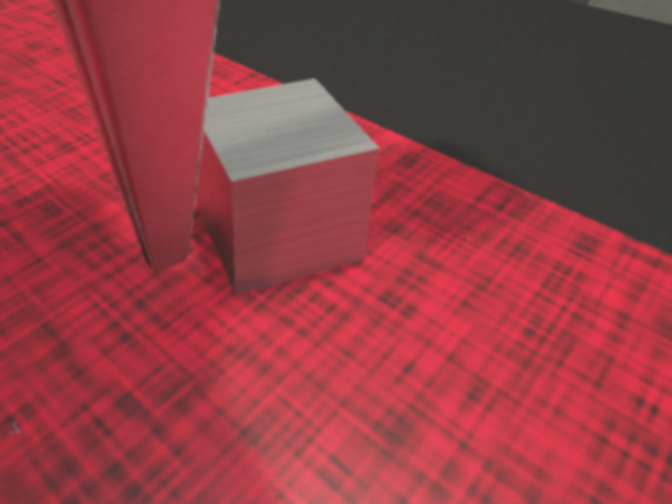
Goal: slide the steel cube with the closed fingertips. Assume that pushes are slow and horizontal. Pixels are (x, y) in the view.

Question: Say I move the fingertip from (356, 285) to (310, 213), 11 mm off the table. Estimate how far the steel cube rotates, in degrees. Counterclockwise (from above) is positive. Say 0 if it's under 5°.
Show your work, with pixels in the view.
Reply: In the view, it goes mostly up.
The center of mass is at (277, 181). Projected to the push's height, it's at (276, 206).
The push's line passes right of the center of mass.
Pushing up, right of the center of mass, turns it counterclockwise.
Answer: 18
